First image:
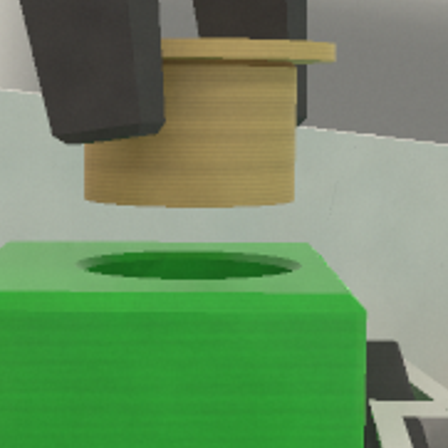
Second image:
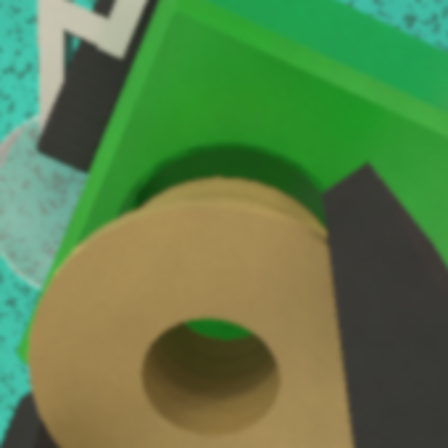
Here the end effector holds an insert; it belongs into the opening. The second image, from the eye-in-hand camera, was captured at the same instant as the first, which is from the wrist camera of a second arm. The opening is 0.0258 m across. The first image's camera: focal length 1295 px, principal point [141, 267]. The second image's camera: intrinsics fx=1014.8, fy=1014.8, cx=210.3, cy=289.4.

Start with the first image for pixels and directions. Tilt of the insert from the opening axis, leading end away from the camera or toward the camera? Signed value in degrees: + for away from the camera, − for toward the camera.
0
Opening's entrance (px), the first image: [188, 264]
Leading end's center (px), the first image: [188, 198]
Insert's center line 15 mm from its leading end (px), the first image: [189, 73]
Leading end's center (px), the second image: [224, 288]
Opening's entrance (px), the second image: [229, 255]
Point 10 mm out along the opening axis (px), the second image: [223, 296]
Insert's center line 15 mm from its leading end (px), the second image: [213, 359]
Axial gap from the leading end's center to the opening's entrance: 8 mm
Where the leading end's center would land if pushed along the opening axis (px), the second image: [229, 256]
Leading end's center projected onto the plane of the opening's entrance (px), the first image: [188, 264]
